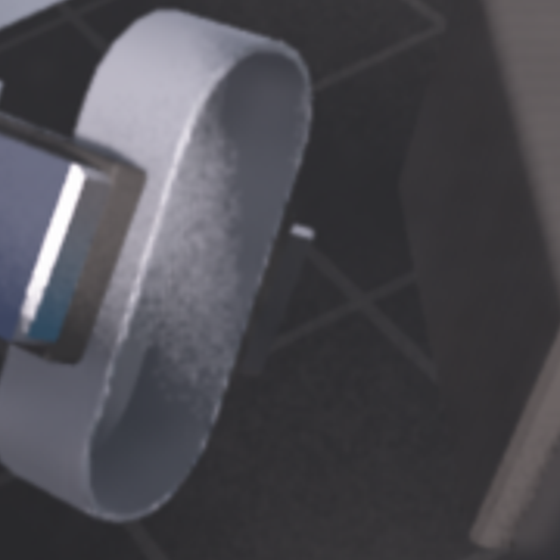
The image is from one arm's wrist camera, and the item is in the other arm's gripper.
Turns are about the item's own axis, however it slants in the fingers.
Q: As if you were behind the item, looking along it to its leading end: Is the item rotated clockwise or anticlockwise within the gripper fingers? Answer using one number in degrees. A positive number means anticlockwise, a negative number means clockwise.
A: -5
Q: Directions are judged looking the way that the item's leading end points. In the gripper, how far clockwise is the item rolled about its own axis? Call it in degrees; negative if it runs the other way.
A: 5
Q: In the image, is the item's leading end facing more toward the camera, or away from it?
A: Toward
